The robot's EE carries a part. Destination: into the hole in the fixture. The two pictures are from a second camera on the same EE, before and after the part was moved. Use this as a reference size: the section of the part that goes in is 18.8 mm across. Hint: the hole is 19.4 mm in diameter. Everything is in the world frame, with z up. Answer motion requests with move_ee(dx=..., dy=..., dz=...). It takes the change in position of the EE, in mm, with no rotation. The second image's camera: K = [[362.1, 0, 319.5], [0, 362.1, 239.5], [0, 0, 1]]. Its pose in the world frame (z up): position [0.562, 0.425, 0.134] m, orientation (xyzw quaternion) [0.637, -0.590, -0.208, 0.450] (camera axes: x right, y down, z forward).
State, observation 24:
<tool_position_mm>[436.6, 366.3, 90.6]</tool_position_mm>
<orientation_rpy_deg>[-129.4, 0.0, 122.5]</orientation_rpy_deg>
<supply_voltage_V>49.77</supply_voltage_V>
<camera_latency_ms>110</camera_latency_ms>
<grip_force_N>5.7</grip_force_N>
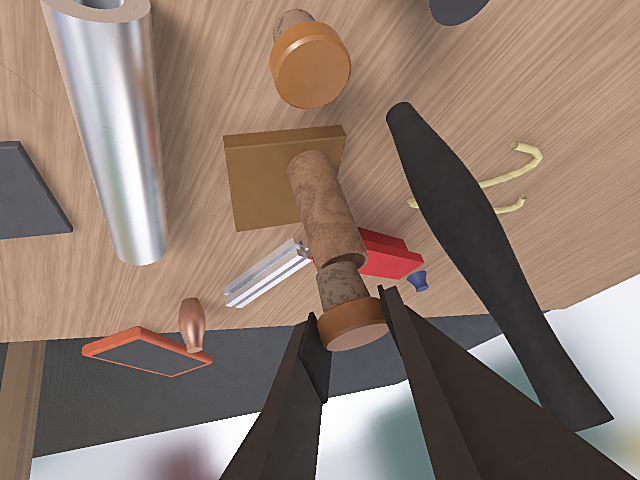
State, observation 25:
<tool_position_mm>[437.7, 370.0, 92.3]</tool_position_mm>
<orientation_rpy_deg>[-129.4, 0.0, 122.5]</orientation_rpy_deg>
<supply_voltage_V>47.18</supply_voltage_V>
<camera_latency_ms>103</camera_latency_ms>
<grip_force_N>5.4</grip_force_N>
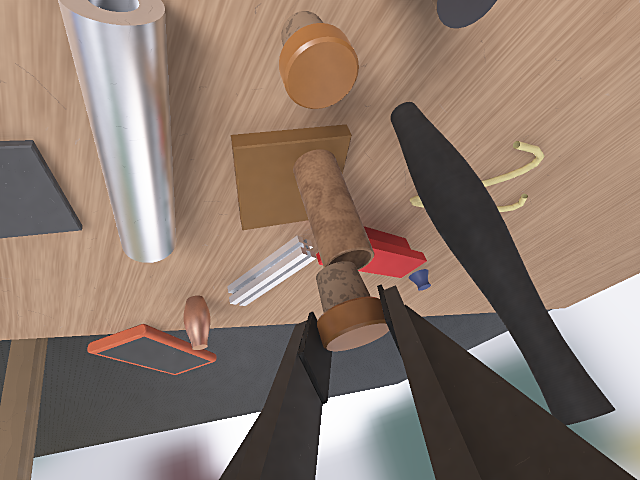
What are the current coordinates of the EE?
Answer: [437.7, 370.0, 92.3]
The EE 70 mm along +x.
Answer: move_ee(dx=70.0, dy=0.0, dz=0.0)
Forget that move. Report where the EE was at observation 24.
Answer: [436.6, 366.3, 90.6]
